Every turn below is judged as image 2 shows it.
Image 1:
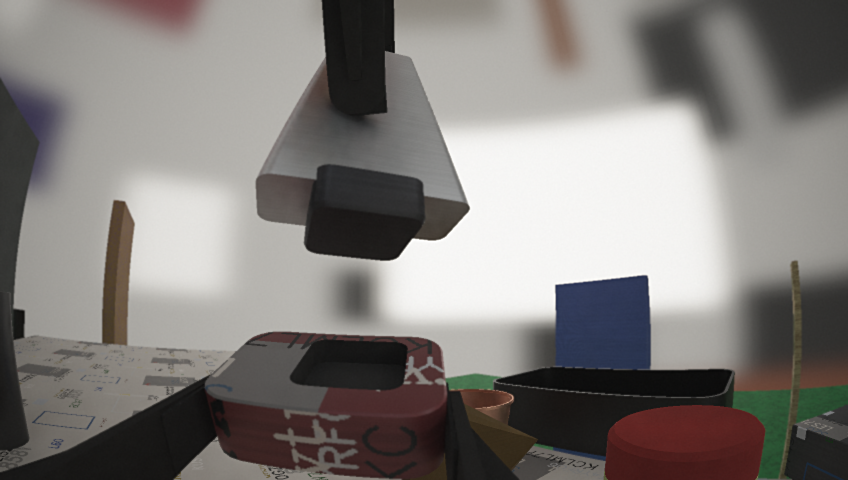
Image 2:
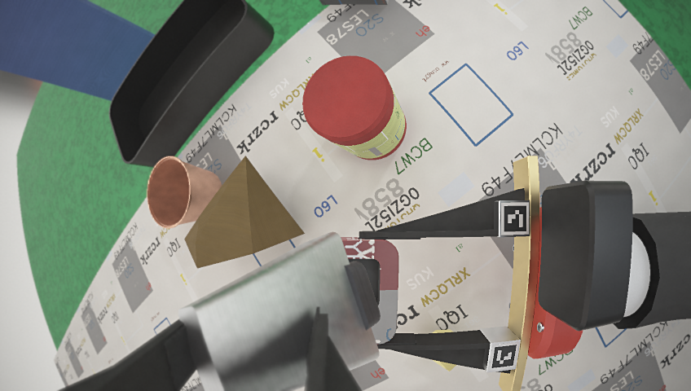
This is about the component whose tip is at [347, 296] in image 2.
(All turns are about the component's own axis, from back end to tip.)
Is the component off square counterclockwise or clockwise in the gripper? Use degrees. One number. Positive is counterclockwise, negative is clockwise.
22
